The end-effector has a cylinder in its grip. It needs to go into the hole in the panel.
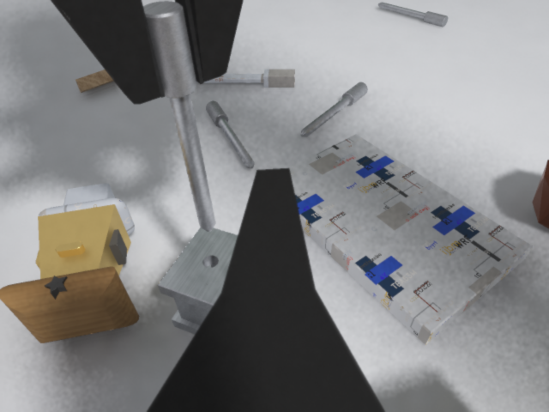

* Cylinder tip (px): (209, 230)
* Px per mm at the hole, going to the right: 2.6
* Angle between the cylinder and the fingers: 0 degrees

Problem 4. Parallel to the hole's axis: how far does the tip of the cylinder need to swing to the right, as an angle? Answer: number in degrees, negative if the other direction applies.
0

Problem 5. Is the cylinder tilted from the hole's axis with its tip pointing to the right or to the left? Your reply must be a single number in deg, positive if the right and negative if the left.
0
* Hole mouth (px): (210, 261)
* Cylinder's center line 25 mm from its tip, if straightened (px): (197, 176)
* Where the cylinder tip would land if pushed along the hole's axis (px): (215, 259)
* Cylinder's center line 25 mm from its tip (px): (197, 176)
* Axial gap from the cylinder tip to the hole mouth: 16.8 mm

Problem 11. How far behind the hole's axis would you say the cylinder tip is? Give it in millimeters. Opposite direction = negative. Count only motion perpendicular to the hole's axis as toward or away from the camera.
0.5
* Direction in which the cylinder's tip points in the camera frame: [0.03, 0.71, 0.70]
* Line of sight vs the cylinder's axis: 44 degrees
